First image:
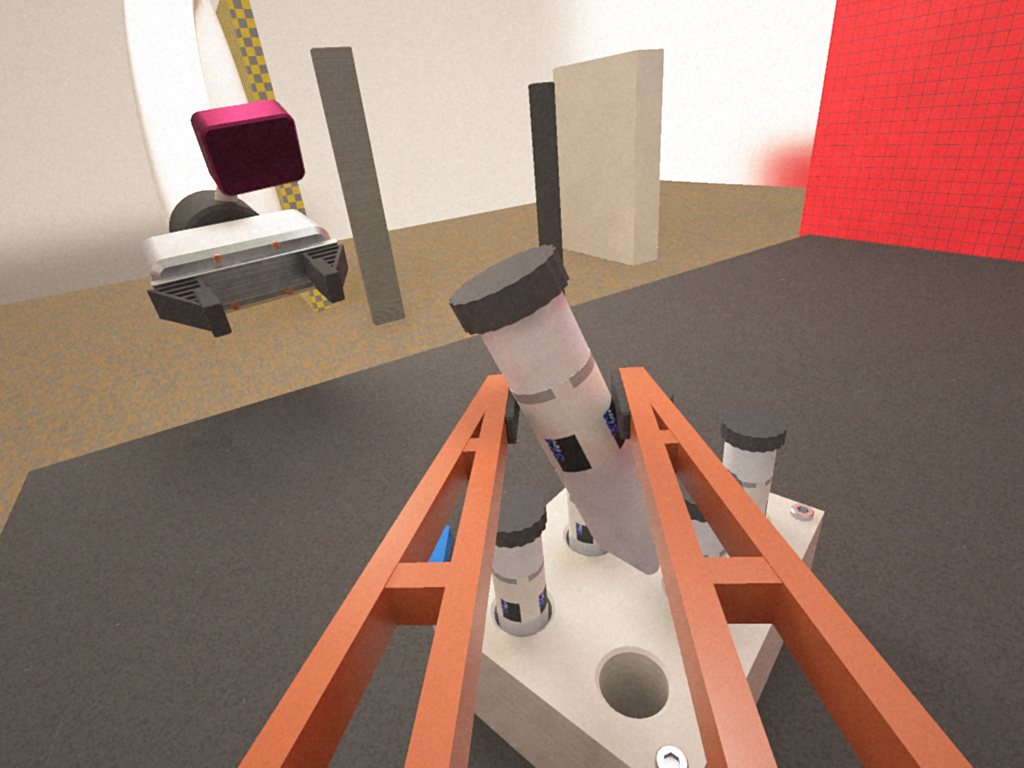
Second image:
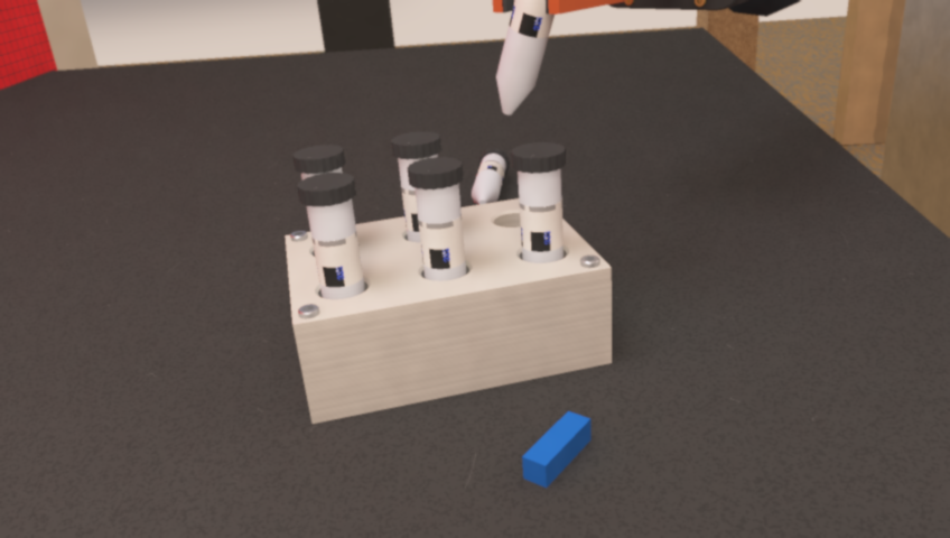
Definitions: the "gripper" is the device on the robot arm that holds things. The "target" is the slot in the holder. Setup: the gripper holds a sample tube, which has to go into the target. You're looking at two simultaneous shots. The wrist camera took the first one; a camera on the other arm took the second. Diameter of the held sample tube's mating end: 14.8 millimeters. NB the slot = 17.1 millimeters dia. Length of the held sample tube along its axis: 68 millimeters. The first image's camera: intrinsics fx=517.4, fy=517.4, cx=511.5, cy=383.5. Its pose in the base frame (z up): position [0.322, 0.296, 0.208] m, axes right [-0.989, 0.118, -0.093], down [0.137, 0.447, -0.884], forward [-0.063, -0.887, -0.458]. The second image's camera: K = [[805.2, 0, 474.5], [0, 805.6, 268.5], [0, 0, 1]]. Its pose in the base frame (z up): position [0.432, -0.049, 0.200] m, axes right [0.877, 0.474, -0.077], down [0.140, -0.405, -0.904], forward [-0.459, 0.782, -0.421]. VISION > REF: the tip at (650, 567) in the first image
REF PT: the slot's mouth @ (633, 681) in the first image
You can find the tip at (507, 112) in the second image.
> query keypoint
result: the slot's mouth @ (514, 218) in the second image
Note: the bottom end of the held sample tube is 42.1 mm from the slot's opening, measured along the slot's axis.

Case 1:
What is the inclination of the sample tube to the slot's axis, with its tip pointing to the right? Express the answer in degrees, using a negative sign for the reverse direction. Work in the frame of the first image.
20.7
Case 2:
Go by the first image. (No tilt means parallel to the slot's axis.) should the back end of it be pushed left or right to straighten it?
right
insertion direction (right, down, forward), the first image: [0.09, 0.88, 0.46]
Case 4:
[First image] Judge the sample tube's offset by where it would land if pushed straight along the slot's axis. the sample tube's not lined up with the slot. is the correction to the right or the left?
to the left
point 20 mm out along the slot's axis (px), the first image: (634, 627)
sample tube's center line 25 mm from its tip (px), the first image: (605, 478)
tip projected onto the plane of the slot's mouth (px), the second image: (513, 215)
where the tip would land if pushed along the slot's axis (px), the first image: (645, 691)
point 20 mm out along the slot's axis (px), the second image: (511, 170)
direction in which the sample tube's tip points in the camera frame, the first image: [0.44, 0.80, 0.39]
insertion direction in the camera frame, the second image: [0.08, 0.90, 0.42]
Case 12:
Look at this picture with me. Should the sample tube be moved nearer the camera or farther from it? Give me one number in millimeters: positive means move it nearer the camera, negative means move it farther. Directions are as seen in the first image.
-2.2 mm
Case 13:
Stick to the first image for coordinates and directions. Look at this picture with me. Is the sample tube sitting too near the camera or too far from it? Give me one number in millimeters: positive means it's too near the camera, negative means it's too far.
+2.2 mm
